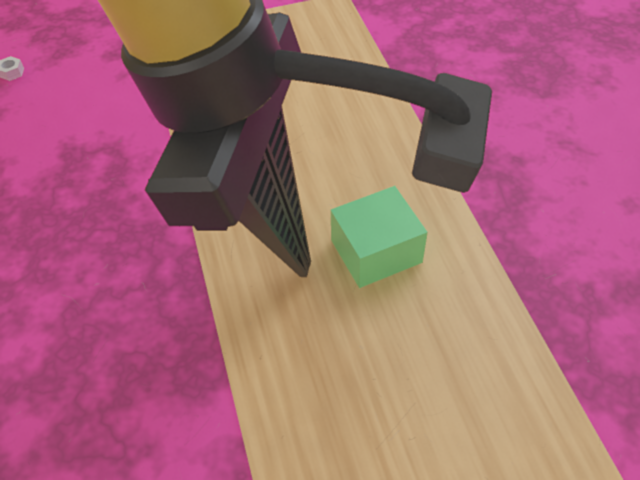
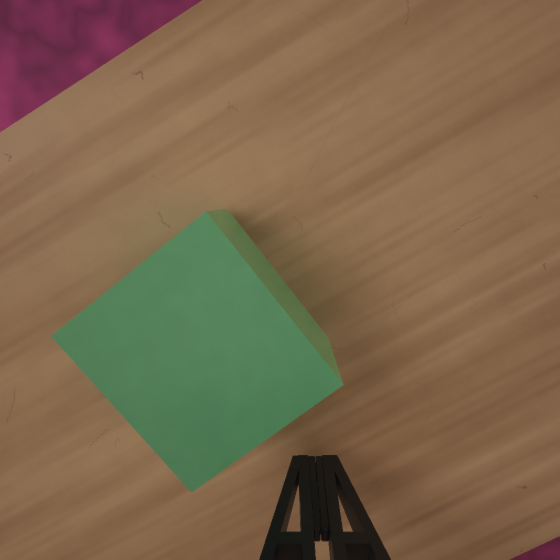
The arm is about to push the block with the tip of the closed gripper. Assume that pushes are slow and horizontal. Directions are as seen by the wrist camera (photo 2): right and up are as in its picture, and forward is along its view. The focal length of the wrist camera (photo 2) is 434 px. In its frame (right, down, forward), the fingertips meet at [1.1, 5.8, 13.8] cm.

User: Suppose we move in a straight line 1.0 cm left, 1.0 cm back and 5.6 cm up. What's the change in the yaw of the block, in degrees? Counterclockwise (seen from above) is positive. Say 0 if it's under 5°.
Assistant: 24

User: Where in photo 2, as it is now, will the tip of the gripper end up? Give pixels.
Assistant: [283, 284]

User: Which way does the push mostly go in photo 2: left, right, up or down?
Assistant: up

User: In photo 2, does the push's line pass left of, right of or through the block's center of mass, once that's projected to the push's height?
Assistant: Right of it
